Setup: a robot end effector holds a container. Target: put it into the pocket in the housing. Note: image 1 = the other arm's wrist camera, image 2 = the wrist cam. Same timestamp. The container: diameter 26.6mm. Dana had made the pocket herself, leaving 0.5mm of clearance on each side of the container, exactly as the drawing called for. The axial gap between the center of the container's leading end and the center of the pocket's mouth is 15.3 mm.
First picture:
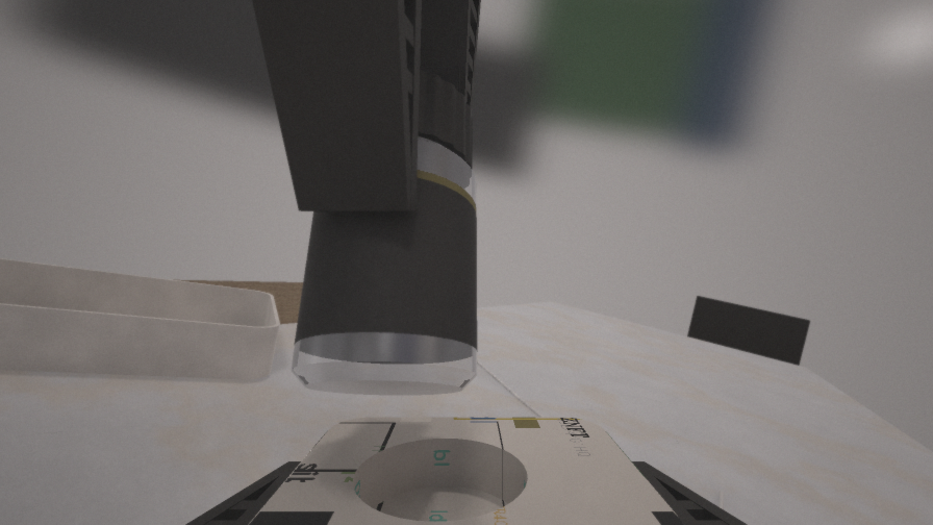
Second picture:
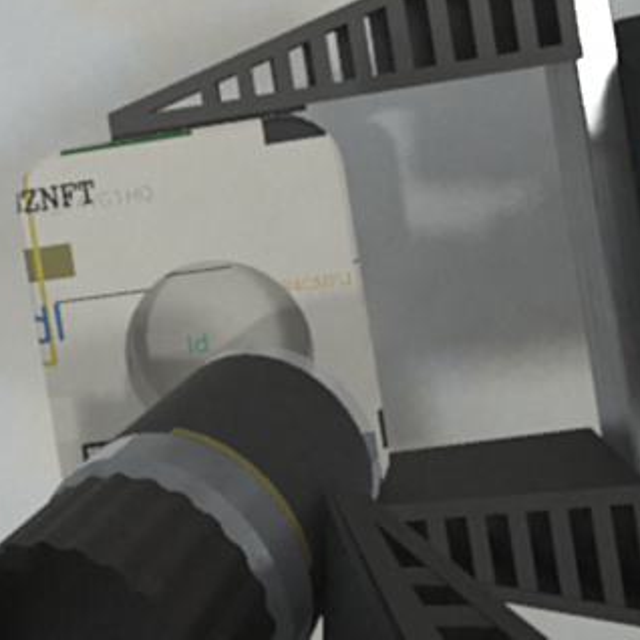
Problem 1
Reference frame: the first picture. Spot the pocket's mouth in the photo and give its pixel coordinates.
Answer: (441, 471)
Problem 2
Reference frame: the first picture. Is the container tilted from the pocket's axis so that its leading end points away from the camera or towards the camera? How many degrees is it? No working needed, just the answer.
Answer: Towards, 21 deg
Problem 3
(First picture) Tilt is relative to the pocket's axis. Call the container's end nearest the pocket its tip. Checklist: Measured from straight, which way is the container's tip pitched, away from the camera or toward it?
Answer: The tip is pitched 21° toward the camera.
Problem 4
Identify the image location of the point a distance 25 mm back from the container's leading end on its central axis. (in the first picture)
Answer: (396, 233)
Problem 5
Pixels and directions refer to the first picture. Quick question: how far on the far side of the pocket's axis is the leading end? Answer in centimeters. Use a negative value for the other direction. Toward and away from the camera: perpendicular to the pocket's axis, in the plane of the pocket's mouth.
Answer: -0.62
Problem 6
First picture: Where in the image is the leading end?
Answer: (385, 389)
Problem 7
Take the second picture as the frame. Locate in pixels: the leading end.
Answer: (277, 442)
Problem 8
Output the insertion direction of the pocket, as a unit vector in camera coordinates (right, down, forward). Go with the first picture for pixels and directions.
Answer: [0.00, 1.00, -0.01]
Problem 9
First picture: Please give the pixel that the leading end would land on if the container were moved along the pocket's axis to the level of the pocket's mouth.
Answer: (385, 494)
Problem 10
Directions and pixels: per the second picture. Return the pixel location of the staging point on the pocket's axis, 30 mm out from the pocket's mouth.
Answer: (207, 435)
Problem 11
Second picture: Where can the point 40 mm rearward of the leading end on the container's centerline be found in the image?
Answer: (126, 634)
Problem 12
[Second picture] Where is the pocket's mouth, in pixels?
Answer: (218, 354)
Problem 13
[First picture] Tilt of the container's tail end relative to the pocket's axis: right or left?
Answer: Right
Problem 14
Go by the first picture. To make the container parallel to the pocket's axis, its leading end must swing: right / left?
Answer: Right
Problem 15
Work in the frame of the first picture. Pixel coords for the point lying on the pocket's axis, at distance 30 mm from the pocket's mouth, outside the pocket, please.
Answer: (441, 286)
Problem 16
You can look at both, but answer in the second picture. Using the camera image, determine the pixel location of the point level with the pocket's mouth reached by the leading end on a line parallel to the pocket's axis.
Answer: (274, 400)
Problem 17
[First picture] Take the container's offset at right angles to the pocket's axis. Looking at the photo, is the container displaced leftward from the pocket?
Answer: Yes
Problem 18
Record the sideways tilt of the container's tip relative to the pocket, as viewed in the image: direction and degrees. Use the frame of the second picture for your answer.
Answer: Right, 20°
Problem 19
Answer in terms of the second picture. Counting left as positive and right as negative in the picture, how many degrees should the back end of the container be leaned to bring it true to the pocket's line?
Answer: -20°
